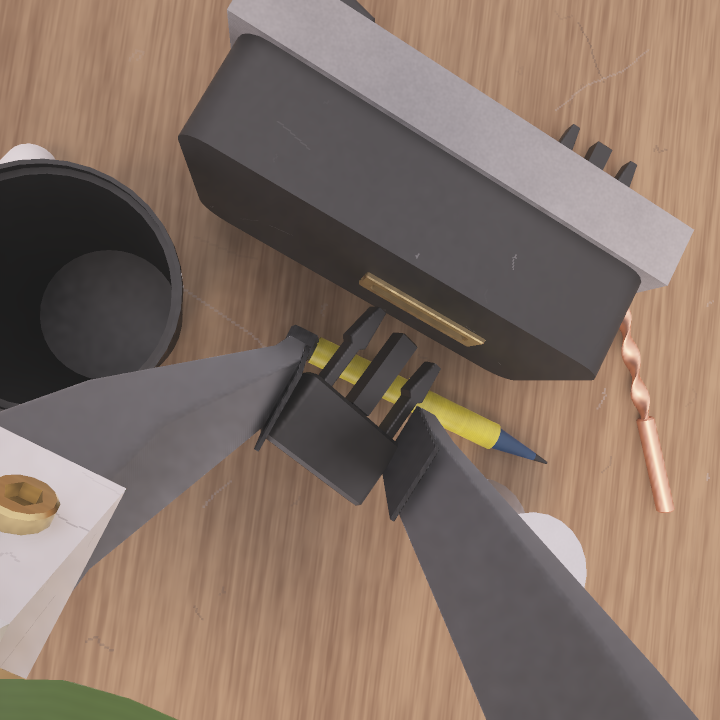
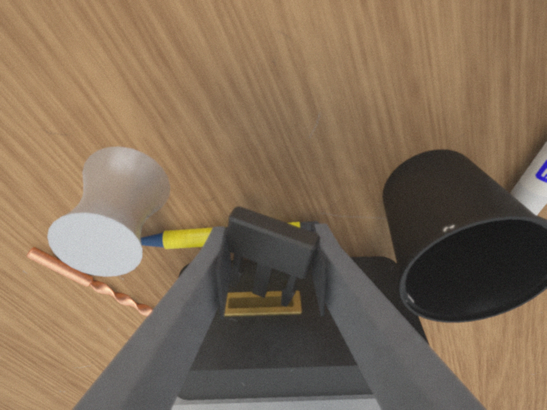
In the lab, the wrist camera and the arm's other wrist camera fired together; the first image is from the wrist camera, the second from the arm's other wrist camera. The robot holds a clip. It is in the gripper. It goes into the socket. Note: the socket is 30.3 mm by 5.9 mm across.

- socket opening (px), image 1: [419, 313]
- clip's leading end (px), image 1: [406, 338]
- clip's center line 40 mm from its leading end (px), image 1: [318, 459]
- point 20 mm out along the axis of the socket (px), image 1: [385, 377]
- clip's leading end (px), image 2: [260, 291]
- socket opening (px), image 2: [260, 302]
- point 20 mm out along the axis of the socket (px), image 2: [259, 273]
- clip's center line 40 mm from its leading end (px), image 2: [273, 232]
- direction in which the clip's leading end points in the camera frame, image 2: [-0.14, 0.71, 0.69]
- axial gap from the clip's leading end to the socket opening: 7.9 mm
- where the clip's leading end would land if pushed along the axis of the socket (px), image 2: [260, 302]
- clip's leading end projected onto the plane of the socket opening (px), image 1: [419, 313]
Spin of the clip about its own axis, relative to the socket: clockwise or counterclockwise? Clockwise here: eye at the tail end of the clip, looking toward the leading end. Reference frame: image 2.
clockwise
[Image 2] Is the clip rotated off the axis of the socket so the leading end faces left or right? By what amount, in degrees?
left, 9°
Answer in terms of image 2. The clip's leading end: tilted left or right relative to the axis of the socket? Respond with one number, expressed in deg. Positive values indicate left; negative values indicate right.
+9
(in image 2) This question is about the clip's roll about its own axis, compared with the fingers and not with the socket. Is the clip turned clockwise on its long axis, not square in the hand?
yes
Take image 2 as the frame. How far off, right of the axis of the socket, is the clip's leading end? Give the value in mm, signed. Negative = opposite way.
0.0
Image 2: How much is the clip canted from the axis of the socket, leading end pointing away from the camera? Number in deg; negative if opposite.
+6
